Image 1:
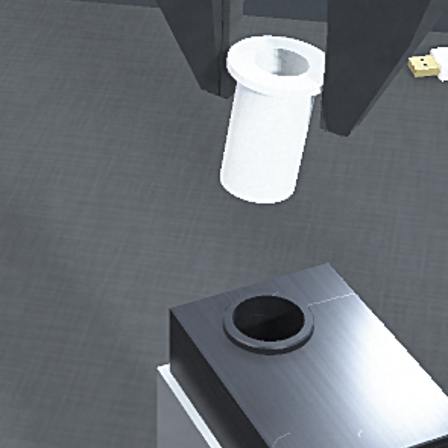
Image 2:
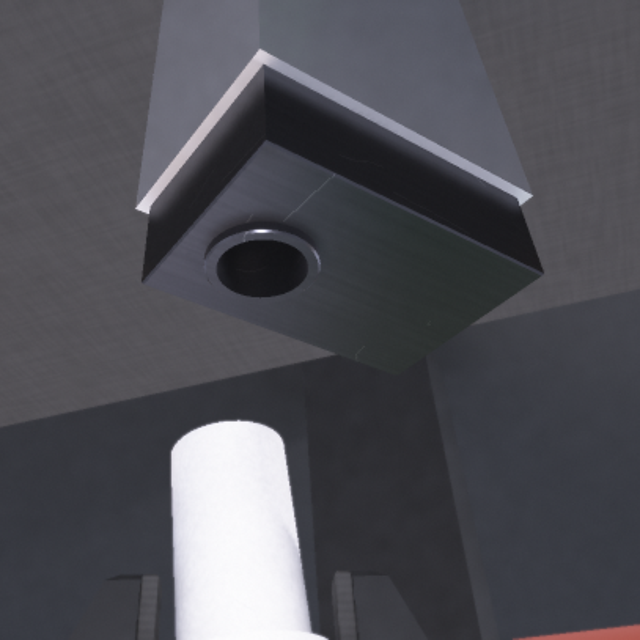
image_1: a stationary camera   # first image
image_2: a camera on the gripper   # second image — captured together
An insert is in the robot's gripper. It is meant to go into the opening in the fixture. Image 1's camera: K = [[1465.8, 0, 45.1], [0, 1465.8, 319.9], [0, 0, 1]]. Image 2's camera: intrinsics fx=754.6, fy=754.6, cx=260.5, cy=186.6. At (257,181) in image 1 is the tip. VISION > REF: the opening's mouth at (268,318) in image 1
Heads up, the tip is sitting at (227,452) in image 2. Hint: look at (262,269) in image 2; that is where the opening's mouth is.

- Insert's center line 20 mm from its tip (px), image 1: (271,110)
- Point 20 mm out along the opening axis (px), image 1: (272,255)
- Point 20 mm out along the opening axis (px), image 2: (264,357)
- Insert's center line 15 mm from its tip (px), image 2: (236,546)
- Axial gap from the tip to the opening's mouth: 38.8 mm
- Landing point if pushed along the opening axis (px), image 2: (230,264)
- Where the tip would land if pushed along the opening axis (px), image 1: (250,305)

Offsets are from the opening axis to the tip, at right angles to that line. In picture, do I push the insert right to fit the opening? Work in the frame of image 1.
Yes

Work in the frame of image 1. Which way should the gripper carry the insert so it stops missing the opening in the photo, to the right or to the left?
It should carry it to the right.

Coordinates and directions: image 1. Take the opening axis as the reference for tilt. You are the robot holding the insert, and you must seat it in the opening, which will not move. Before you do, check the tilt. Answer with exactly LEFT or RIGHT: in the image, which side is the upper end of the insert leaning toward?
RIGHT

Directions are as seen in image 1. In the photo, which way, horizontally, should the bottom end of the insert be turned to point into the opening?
Right

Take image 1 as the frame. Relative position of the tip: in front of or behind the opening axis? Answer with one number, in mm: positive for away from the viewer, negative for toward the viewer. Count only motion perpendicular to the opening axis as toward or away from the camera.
+4.6

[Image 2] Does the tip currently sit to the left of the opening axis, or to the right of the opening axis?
Left

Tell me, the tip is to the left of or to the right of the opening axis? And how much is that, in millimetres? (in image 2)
6.3 mm left
